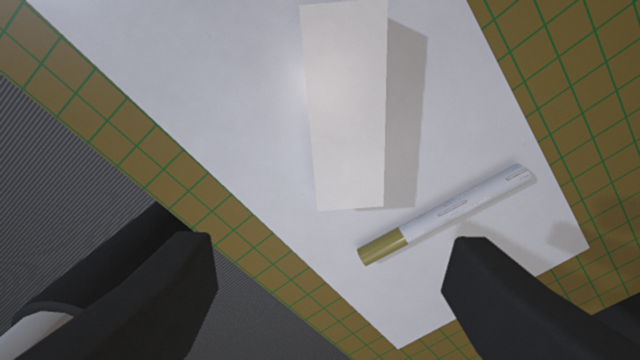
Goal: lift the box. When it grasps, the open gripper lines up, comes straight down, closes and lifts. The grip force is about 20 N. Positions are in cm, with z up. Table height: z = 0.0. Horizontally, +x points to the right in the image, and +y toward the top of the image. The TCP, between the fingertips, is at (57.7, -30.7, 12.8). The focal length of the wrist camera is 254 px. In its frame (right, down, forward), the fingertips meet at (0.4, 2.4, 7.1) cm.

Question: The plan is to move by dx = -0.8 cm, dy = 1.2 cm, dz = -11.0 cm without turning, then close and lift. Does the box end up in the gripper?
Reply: No

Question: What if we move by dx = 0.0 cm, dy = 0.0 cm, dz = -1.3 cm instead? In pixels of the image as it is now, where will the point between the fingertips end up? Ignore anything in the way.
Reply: (330, 237)

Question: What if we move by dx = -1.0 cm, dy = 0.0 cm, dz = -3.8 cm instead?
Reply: (303, 203)

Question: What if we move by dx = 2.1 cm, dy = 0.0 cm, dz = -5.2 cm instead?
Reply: (370, 189)
